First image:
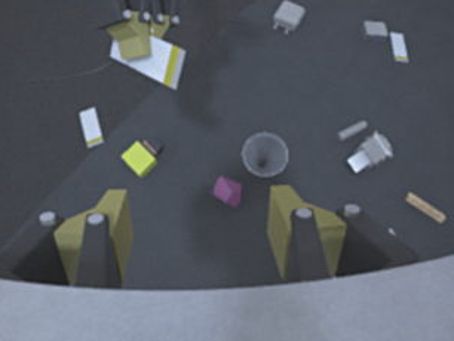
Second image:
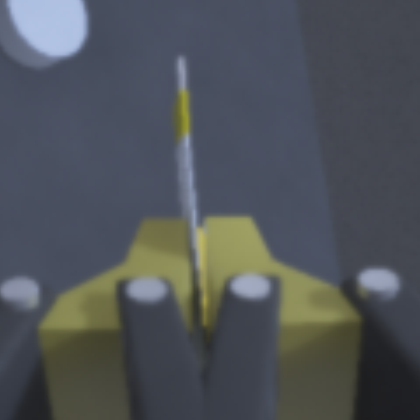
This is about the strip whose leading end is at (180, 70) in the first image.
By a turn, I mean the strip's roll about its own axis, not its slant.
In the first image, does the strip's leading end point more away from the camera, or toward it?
toward
